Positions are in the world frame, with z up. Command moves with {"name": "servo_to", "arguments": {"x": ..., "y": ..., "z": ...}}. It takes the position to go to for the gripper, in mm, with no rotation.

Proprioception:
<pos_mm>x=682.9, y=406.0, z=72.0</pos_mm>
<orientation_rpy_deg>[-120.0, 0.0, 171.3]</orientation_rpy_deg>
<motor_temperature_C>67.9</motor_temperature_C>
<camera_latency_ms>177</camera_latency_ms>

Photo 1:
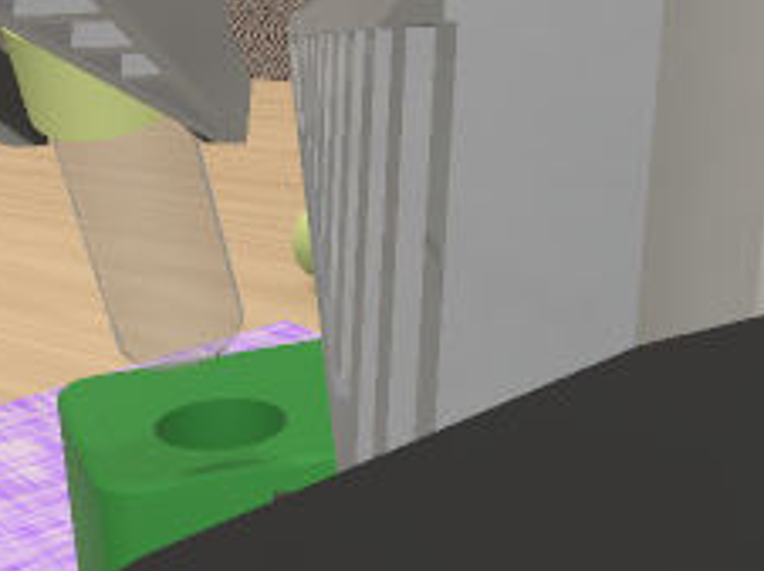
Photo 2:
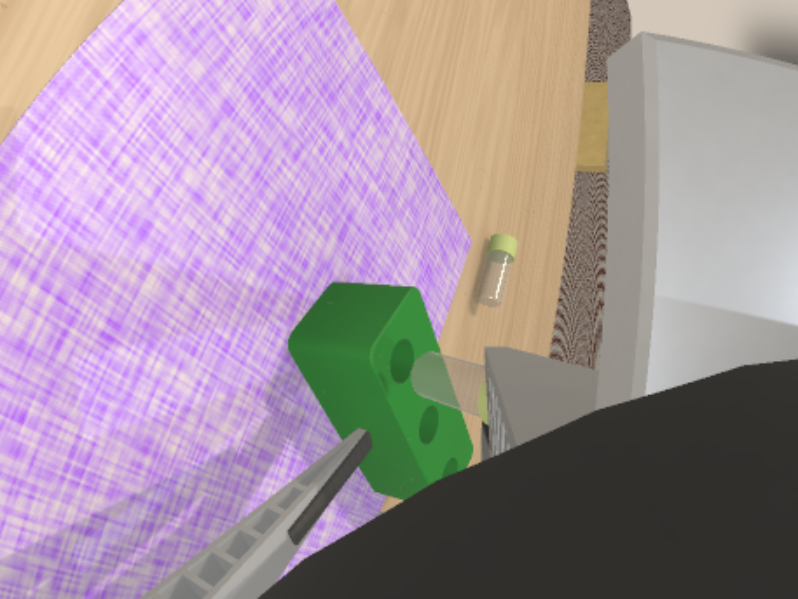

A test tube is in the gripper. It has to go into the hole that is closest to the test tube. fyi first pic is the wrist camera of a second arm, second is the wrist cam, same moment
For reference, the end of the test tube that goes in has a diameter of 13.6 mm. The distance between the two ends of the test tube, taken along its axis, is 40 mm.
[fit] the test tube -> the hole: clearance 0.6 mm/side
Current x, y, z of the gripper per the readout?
x=682.9, y=406.0, z=72.0
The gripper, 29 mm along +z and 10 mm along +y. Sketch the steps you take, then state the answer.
Now at x=682.9, y=406.0, z=72.0
Move by x=0.0, y=10.0, z=29.0
x: 682.9 + 0.0 = 682.9
y: 406.0 + 10.0 = 416.0
z: 72.0 + 29.0 = 101.0
Answer: {"name": "servo_to", "arguments": {"x": 682.9, "y": 416.0, "z": 101.0}}
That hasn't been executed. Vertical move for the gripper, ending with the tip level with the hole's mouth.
{"name": "servo_to", "arguments": {"x": 682.9, "y": 406.0, "z": 58.2}}
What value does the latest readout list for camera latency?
177 ms
